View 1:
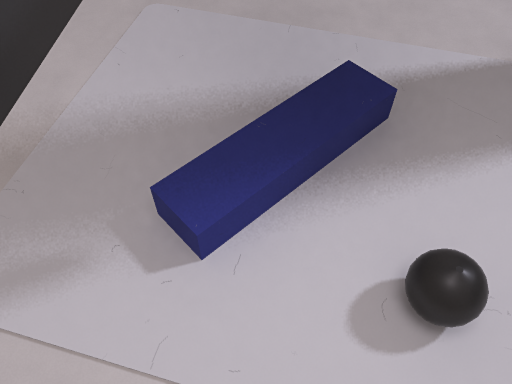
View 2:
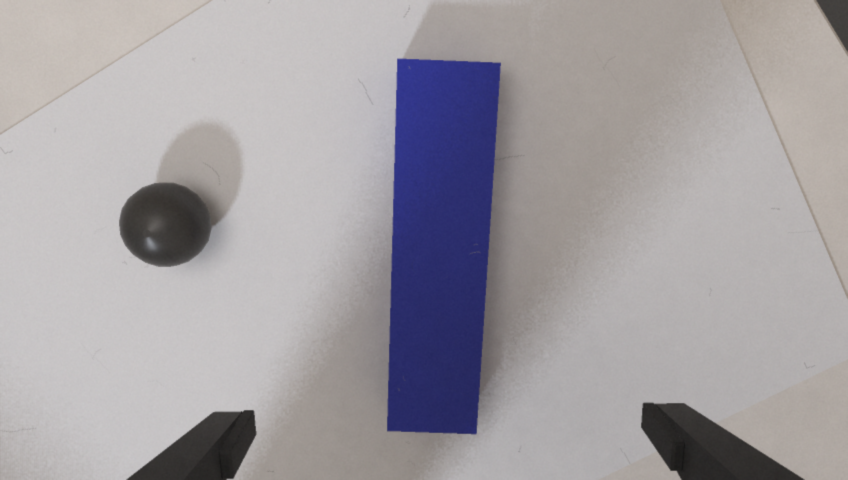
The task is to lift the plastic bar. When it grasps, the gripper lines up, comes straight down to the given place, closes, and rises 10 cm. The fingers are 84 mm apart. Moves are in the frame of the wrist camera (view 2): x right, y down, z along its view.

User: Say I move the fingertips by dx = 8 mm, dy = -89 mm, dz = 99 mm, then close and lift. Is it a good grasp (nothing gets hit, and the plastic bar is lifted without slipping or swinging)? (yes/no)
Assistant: yes
